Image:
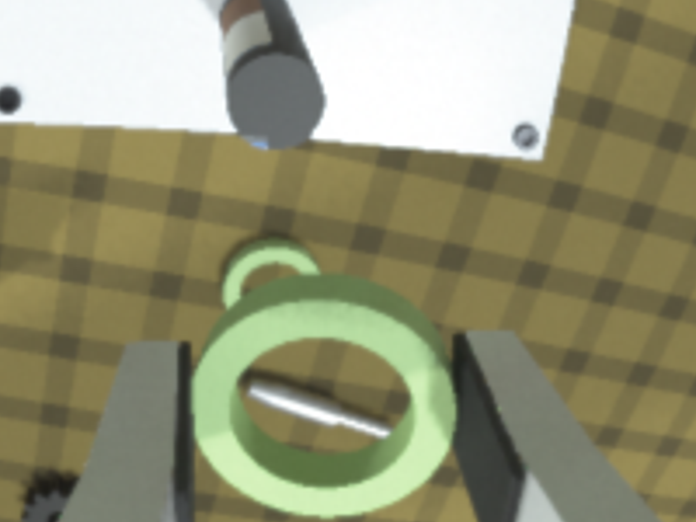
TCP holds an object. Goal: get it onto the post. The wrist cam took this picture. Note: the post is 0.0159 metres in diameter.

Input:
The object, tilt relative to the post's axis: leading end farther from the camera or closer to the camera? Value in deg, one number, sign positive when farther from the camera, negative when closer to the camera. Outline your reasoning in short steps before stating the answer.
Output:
Leading end at [325, 383]
10 mm back along its center line: [318, 448]
If it were straight, that would be at [337, 448]
The difference has a component of 3.3 px closer to the camera
At about 8.77 px/mm, that's 3.3 / 8.77 = 0.4 mm
Its back end leans asin(0.4 / 10) = 2° that way, so its leading end points farther from the camera
=> 2

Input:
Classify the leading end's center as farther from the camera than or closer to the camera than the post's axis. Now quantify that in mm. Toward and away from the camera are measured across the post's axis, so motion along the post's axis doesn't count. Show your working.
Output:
Leading end at [325, 383], post at [276, 102]
Gap along the axis ≈ 66.6 mm
Pushed straight on, it lands at [276, 143]
Its miss has a component of 40.0 px farther from the camera
Scale that way ≈ 5.95 px/mm
Offset = 40.0 / 5.95 = 6.7 mm
=> Farther, 6.7 mm

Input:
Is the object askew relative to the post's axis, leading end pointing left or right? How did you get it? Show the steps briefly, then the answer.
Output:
Leading end at [325, 383]
10 mm back along its center line: [318, 448]
If it were straight, that would be at [337, 448]
The difference has a component of 18.1 px left
At about 11.37 px/mm, that's 18.1 / 11.37 = 1.6 mm
Its back end leans asin(1.6 / 10) = 9° that way, so its leading end points right
=> Right
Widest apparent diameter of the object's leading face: 252 px
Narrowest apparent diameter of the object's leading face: 208 px
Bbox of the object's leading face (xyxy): [200, 271, 451, 480]
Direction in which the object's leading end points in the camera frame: [0.14, -0.53, 0.84]
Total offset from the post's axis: 6.9 mm
